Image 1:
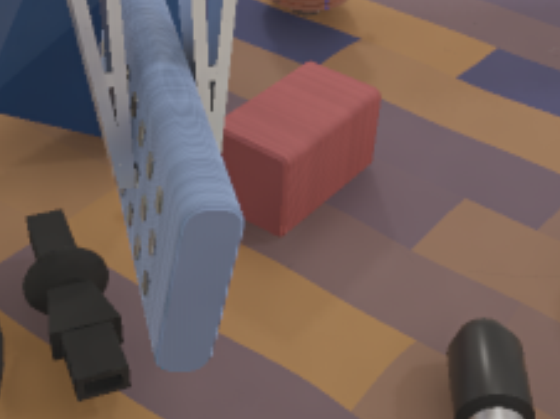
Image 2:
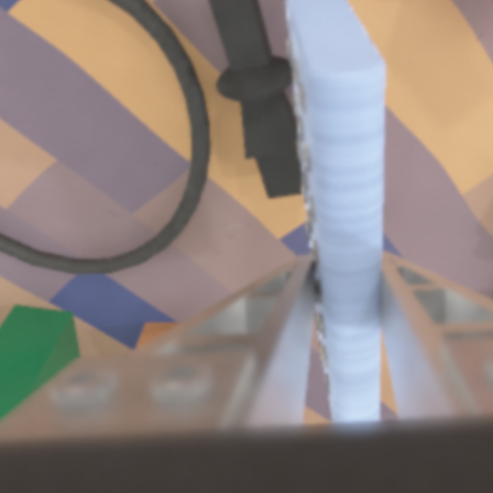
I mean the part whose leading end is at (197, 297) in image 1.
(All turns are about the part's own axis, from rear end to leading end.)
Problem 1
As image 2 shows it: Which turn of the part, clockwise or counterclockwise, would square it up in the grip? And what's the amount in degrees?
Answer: clockwise, 8°
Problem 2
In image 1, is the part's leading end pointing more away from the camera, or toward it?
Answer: toward
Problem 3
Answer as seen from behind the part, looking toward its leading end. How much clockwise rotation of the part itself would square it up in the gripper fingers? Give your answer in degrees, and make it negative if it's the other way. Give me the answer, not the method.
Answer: 8
